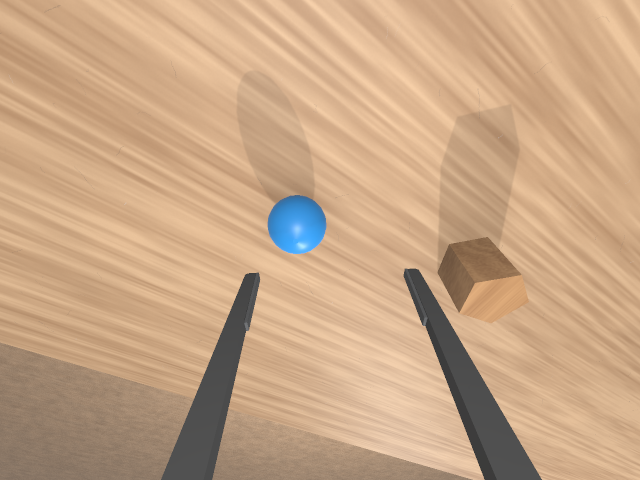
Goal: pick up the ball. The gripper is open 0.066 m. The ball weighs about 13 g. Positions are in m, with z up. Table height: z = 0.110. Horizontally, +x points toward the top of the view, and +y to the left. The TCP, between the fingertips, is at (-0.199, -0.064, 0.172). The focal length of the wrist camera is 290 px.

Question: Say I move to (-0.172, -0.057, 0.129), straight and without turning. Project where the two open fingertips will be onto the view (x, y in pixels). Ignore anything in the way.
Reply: (253, 183) and (378, 180)

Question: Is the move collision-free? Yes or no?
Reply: Yes

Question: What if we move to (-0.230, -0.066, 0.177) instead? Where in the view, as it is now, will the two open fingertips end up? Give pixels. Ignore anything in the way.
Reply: (268, 329) and (399, 325)

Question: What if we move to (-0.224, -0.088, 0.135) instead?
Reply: (313, 265) and (421, 262)
